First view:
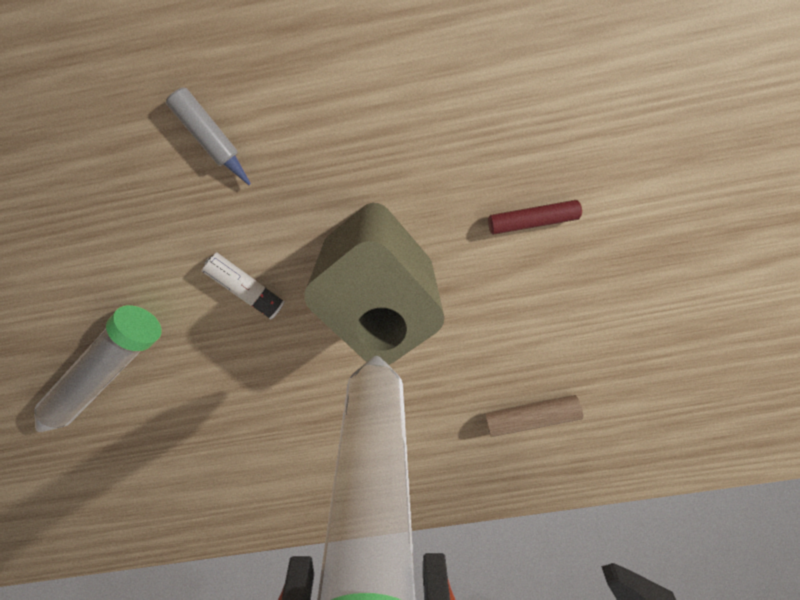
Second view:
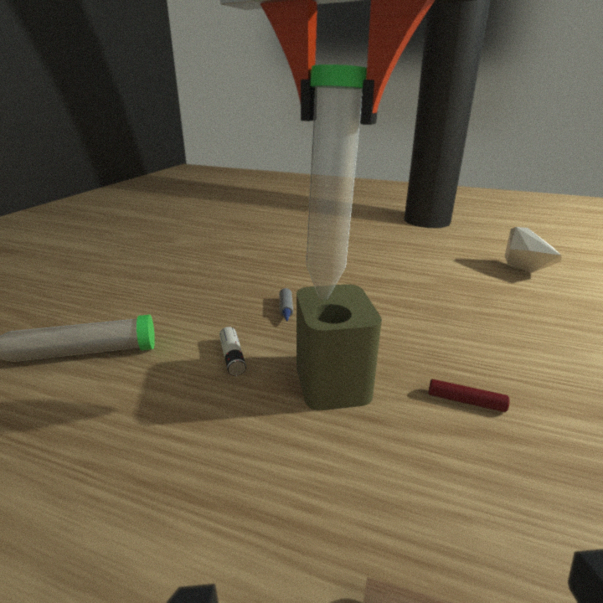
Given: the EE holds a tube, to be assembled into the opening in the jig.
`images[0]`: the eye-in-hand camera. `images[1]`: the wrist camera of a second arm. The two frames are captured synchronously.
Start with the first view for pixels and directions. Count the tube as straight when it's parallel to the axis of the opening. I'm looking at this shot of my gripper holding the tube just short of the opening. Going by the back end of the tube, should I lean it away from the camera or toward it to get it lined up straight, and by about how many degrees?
Away from the camera, 4°
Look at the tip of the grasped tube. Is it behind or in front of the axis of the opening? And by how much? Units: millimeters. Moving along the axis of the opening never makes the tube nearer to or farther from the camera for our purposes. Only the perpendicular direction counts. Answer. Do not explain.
9 mm behind
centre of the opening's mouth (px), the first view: [381, 329]
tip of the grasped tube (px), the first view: [376, 361]
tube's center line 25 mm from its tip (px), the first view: [374, 392]
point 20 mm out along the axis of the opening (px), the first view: [380, 352]
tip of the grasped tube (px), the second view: [323, 297]
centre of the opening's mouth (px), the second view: [332, 313]
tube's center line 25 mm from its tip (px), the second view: [326, 259]
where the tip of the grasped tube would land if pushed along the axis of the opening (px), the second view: [322, 318]
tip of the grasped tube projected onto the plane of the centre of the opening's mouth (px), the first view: [376, 344]
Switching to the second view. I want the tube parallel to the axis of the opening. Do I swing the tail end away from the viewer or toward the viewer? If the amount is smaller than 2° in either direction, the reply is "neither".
toward
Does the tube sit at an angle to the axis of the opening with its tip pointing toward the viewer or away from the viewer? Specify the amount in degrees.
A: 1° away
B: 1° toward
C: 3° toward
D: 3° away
C
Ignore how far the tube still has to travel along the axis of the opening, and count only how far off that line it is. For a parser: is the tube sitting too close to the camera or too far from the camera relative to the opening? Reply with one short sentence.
It is too close to the camera.
